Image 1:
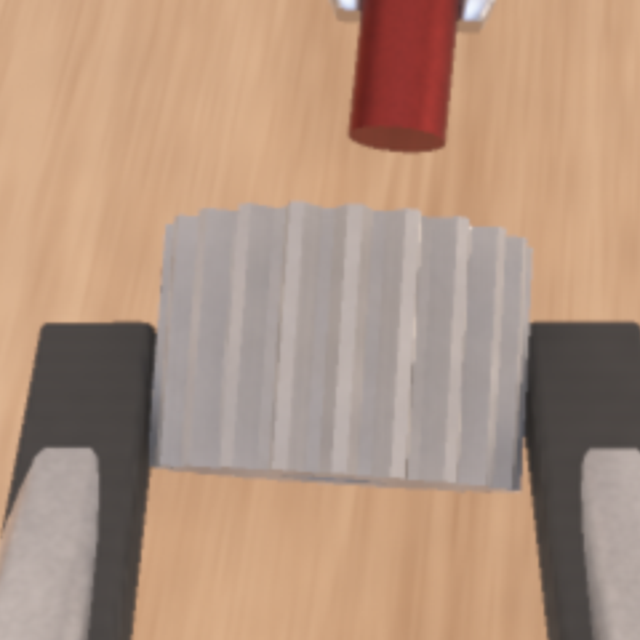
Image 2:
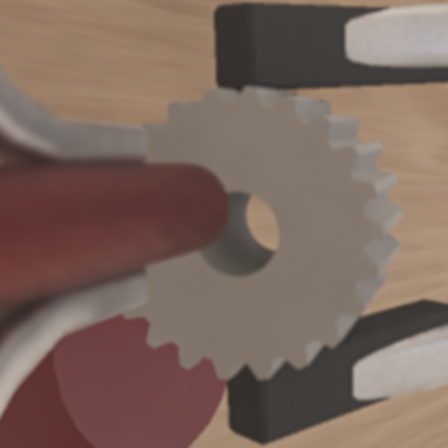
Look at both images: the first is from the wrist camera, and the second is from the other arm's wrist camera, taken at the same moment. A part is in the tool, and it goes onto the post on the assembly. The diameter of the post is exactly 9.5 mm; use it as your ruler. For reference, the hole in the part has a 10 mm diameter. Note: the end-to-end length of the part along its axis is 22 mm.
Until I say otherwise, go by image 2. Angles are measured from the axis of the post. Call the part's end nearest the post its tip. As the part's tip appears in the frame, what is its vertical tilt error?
Tip tilted down

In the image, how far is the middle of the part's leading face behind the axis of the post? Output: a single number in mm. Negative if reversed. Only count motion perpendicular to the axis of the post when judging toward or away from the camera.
-1.6

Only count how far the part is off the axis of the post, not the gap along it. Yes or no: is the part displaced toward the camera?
Yes

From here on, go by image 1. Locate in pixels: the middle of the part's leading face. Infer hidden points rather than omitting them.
[347, 241]

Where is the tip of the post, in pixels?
[396, 139]

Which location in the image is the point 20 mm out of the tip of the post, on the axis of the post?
[375, 345]

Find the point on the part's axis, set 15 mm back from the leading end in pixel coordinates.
[337, 401]

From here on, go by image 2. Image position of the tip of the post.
[185, 207]

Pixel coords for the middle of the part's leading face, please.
[236, 234]

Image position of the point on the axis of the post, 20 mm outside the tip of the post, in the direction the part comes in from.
[239, 200]

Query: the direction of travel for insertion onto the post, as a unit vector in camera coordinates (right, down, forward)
[-0.16, 0.00, -0.99]

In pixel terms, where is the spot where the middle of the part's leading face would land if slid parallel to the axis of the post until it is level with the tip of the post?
[207, 242]

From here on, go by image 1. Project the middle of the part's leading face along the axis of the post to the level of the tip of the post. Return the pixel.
[359, 129]
